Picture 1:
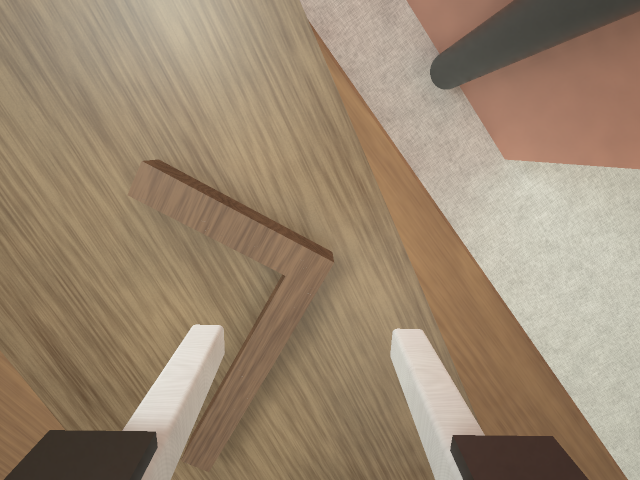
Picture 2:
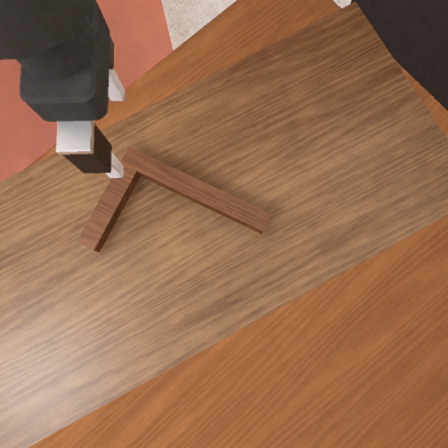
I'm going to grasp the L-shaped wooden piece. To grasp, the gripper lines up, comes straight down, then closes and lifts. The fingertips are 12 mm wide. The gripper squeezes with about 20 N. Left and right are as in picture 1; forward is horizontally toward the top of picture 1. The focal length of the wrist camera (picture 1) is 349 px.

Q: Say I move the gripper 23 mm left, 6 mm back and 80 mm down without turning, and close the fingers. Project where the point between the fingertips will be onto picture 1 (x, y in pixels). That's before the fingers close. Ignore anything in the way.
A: (270, 275)

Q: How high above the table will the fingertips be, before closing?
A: 7 mm

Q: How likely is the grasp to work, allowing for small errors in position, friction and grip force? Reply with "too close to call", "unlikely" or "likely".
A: unlikely

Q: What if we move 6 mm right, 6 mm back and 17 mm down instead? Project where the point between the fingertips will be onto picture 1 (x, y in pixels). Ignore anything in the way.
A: (325, 330)

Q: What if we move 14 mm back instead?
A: (308, 375)

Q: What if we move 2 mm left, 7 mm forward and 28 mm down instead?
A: (304, 290)

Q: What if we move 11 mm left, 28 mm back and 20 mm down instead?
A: (283, 373)

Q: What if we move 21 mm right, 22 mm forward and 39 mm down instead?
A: (355, 247)

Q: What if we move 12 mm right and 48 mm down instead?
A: (334, 287)

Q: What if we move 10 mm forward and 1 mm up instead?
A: (308, 317)
